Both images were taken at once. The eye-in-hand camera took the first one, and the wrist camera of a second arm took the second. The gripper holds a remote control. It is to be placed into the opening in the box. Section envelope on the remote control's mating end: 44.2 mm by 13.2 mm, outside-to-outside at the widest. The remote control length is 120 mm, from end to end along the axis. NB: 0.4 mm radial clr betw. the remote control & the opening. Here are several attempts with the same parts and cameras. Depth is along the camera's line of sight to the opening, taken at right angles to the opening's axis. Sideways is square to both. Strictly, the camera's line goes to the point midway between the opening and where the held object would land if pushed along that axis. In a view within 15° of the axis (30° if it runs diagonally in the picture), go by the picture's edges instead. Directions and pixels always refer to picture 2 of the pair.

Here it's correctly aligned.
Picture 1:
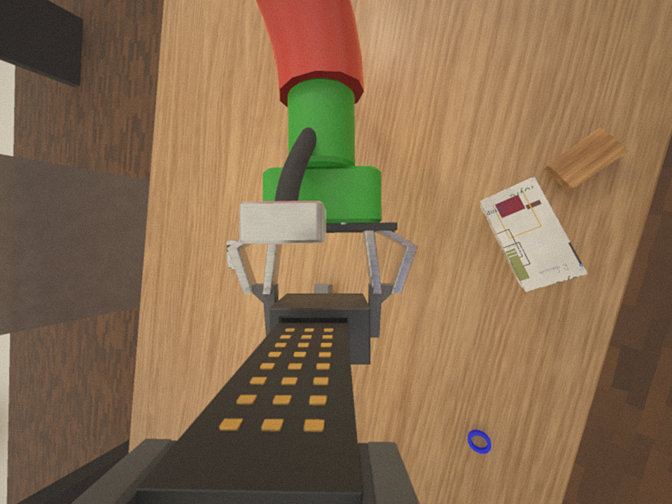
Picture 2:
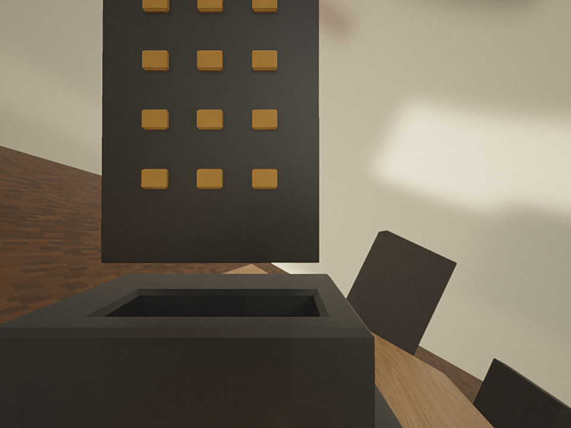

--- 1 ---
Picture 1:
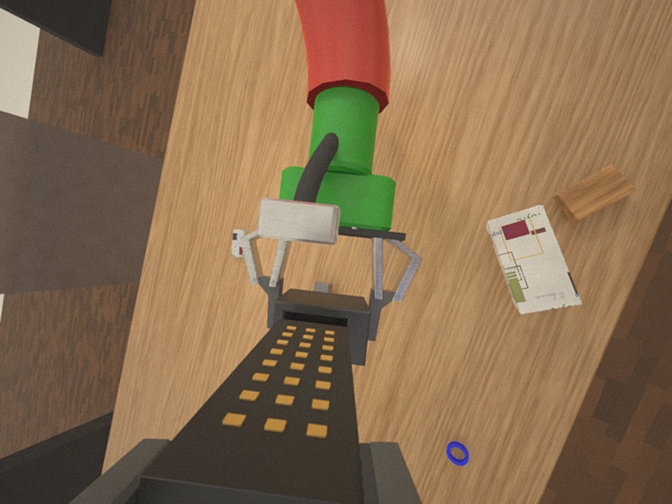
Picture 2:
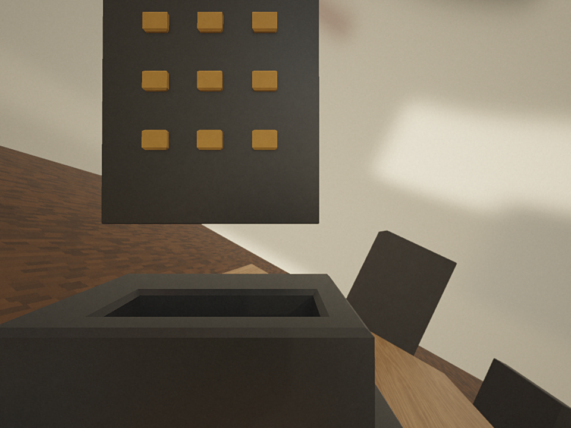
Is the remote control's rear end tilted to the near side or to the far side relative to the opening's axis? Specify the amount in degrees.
0.0°

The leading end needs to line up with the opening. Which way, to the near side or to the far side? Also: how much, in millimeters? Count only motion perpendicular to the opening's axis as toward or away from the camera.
0.0 mm

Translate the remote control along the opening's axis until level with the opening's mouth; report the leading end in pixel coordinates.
(219, 300)

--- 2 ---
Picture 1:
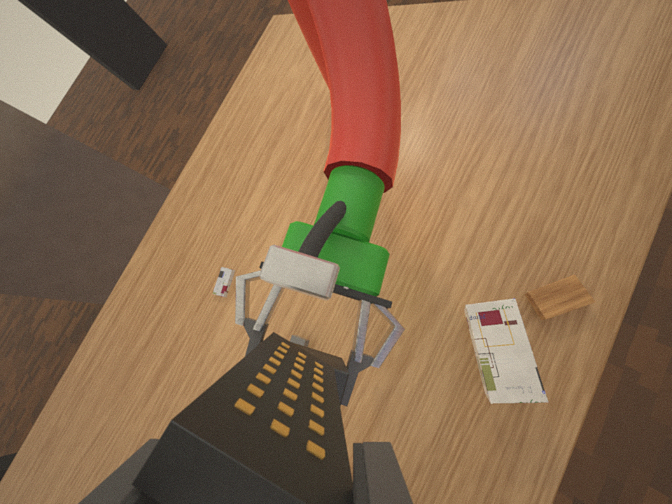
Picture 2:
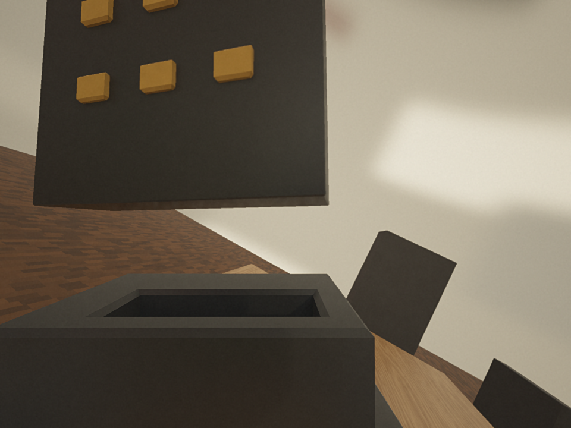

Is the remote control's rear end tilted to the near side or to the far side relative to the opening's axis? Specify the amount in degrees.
3.3° to the far side

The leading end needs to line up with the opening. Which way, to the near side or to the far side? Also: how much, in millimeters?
15.6 mm to the far side

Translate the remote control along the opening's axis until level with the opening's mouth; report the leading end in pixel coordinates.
(186, 340)

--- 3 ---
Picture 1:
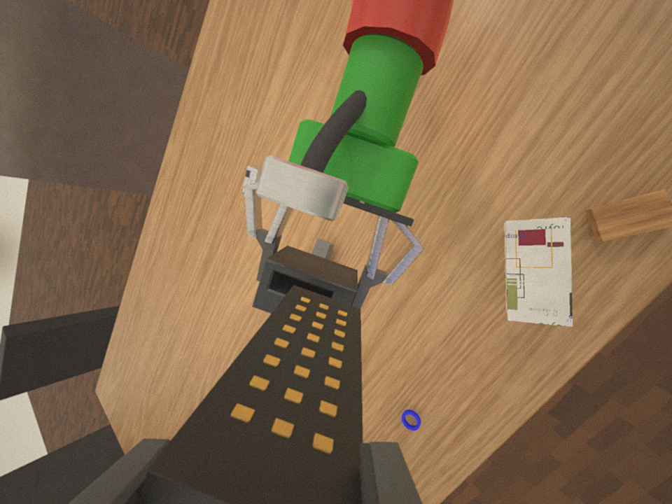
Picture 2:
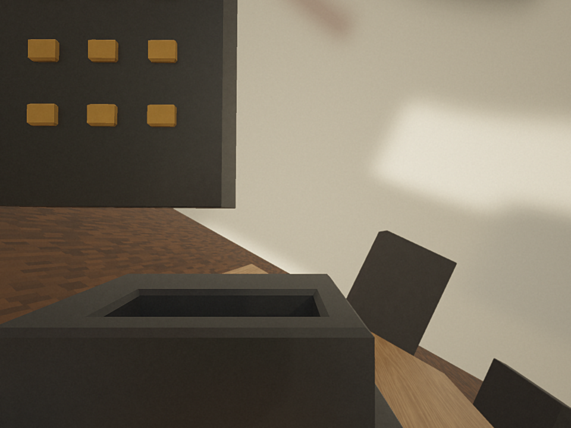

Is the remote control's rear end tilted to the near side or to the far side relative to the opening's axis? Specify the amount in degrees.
0.2° to the near side

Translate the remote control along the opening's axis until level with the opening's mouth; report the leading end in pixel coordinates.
(125, 307)

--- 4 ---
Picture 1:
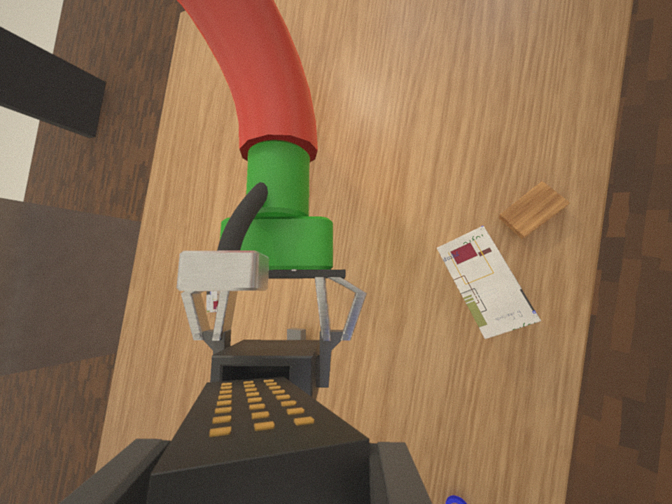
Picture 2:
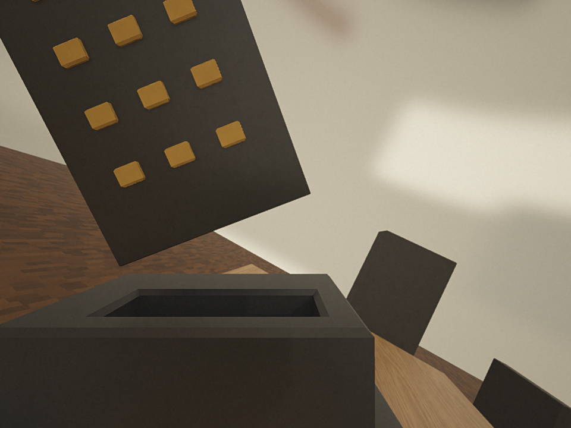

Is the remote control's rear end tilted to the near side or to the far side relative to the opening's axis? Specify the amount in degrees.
3.8° to the near side

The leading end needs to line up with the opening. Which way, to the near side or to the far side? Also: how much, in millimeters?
2.5 mm to the near side

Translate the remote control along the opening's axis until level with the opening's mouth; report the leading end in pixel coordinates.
(221, 296)

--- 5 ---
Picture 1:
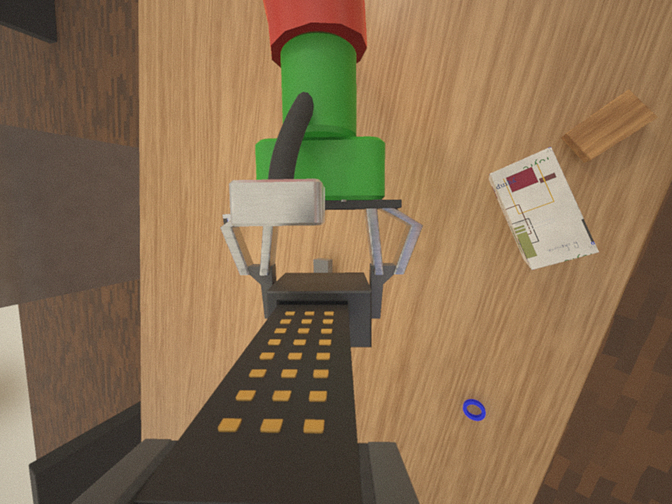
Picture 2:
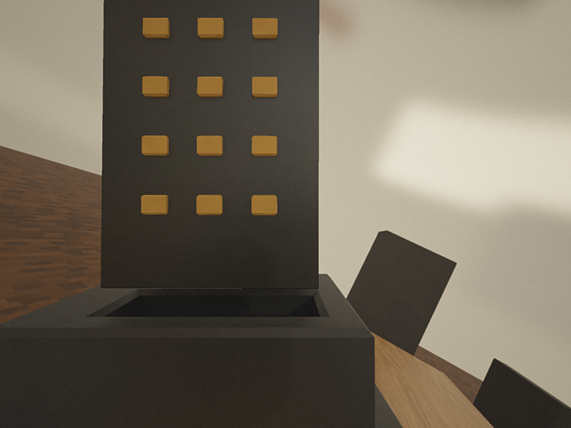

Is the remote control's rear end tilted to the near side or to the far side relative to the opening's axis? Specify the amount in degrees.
0.1° to the near side

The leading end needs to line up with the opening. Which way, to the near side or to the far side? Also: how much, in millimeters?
0.2 mm to the near side

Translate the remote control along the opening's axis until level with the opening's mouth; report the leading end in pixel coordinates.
(218, 300)
